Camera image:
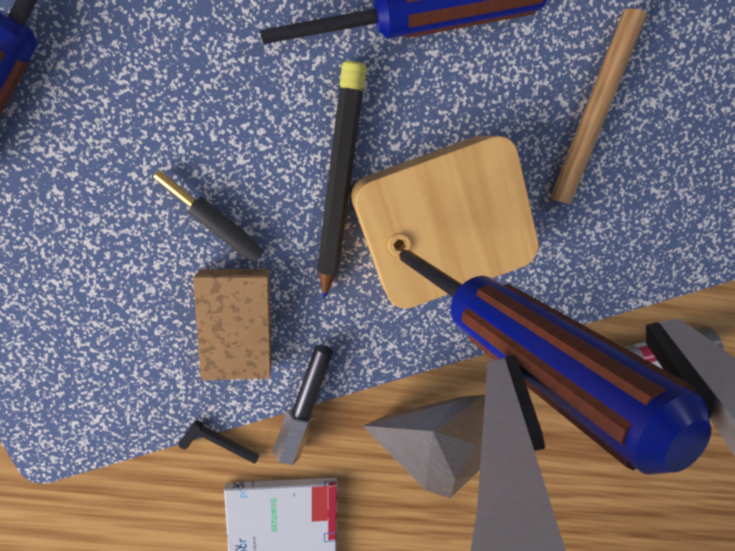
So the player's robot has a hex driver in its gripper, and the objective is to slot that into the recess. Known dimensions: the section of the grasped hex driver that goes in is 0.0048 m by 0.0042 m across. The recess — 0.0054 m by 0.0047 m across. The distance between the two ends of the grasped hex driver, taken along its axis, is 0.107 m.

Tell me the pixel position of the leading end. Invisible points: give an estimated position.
(404, 254)

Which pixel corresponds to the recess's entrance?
(399, 245)

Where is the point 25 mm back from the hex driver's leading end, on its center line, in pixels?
(439, 278)

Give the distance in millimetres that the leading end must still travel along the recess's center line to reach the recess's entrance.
14.8 mm

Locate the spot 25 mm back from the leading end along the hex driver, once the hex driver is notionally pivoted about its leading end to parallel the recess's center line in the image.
(419, 274)

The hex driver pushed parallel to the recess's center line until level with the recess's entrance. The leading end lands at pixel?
(397, 245)

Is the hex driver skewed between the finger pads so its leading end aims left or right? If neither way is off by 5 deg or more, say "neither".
Left

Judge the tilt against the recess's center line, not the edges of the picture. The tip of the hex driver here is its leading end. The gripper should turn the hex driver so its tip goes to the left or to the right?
So the tip goes to the right.

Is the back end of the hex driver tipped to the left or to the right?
right

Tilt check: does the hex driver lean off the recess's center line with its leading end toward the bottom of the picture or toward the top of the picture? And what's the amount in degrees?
4 deg up

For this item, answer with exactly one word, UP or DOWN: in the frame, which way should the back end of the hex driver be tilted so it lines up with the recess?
UP

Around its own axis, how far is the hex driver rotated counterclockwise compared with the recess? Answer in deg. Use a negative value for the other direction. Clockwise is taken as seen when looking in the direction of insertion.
-1
